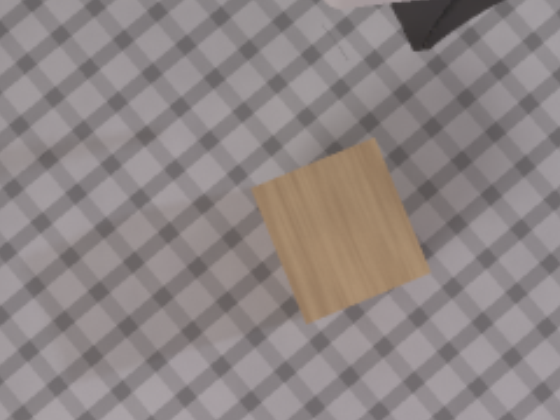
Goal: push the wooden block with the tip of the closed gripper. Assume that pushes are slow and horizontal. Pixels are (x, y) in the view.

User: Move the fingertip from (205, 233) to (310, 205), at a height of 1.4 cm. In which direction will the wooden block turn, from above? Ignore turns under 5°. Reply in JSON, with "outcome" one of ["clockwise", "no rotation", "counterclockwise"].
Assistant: {"outcome": "clockwise"}
